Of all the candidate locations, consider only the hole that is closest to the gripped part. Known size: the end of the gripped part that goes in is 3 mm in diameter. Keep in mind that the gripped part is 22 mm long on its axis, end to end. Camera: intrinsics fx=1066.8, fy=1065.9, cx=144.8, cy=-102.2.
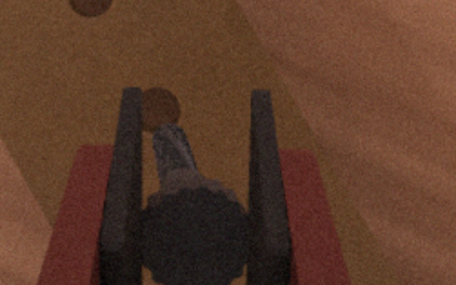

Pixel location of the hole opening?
(156, 111)

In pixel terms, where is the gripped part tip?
(169, 140)

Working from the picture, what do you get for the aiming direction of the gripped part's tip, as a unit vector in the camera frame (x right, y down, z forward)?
[-0.05, -0.07, 1.00]

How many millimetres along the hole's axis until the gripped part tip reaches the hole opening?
Unclear when looking along the axis: roughly 2 to 13 mm. A look from the side would settle it.

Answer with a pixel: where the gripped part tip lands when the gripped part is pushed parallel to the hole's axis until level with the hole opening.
(171, 119)

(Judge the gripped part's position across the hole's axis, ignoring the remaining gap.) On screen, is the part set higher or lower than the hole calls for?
lower

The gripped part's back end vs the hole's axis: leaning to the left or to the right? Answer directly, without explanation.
right

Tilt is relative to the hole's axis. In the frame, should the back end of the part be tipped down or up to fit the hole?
up

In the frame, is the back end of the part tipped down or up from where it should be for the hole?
down

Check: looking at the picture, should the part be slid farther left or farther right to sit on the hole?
Farther left

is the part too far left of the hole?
no
